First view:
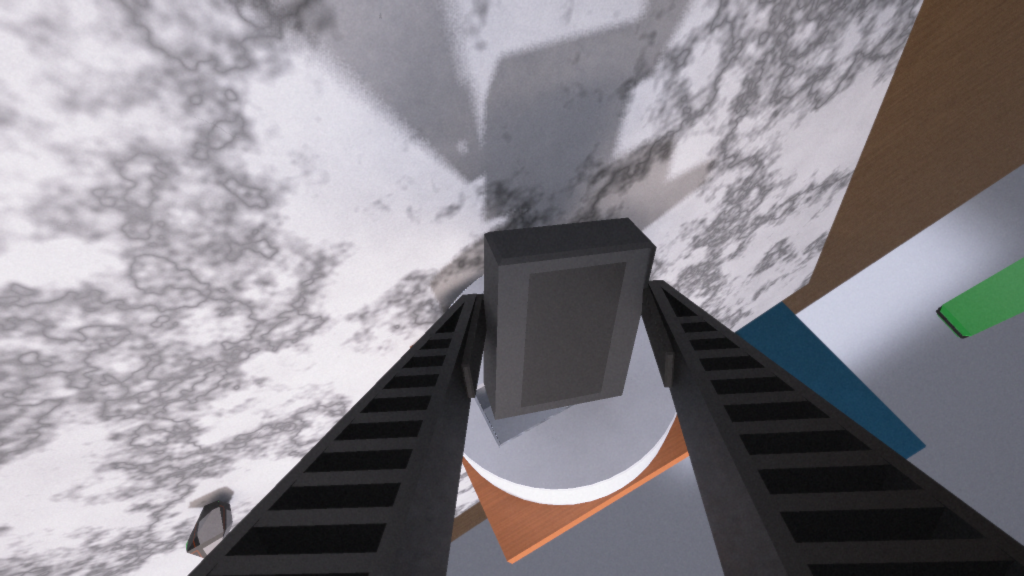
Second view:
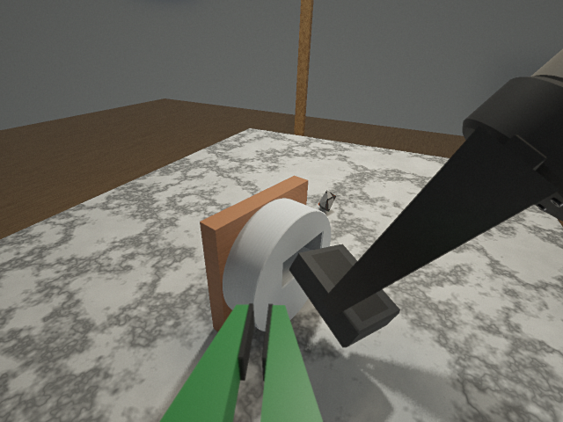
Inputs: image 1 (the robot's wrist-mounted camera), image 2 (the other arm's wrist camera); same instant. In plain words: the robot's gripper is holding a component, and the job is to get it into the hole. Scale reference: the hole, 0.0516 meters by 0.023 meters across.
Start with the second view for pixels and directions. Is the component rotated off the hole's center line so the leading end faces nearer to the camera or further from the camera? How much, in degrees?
Further, 3°
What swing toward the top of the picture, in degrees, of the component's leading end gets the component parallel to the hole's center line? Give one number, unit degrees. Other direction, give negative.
-24
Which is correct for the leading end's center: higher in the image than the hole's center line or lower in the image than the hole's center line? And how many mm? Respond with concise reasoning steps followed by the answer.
Leading end at (316, 255), hole at (303, 258)
Gap along the axis ≈ 9.5 mm
Pushed straight in, it lands at (305, 250)
Its miss has a component of 8.2 px toward the top of the picture
Scale that way ≈ 1.32 px/mm
Offset = 8.2 / 1.32 = 6.2 mm
=> Higher, 6.2 mm
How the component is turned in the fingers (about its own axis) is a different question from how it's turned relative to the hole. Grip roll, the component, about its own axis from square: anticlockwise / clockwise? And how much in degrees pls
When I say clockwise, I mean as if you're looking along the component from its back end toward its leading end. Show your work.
Across its leading end, its midline runs from (311, 261) to (320, 248)
Square in the fingers, that would run from (309, 261) to (322, 248)
So it's rolled about 18° anticlockwise
=> Anticlockwise, 18°
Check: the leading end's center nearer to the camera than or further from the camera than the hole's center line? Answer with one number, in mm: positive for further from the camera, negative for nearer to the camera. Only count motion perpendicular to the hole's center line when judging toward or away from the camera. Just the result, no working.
-3.9
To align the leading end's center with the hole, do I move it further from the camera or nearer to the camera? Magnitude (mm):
Further, 3.9 mm
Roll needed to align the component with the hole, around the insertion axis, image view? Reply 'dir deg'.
ccw 11
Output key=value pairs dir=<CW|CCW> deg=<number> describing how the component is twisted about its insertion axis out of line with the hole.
dir=CW deg=11
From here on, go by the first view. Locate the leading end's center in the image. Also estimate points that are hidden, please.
(552, 391)
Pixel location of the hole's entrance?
(546, 382)
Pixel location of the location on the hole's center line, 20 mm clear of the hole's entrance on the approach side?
(542, 361)
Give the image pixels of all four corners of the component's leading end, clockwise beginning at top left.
(487, 387), (600, 367), (616, 395), (497, 418)
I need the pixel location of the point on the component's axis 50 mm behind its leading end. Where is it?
(565, 274)
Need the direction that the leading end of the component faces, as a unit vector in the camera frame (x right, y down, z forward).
[-0.03, 0.81, 0.58]
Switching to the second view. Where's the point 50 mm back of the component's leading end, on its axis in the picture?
(360, 311)
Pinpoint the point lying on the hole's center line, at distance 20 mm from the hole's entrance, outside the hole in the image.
(326, 269)
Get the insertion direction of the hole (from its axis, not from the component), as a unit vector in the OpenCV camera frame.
[-0.78, -0.33, 0.52]
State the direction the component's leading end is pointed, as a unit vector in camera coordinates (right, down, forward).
[-0.51, -0.66, 0.55]
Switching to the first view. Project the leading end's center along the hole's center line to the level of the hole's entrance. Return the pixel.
(553, 400)
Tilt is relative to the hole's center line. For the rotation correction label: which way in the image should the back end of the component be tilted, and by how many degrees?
Left, 11°
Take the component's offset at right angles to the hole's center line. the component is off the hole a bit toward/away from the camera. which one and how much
toward, 7.2 mm
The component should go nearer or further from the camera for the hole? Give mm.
Further, 7.2 mm.
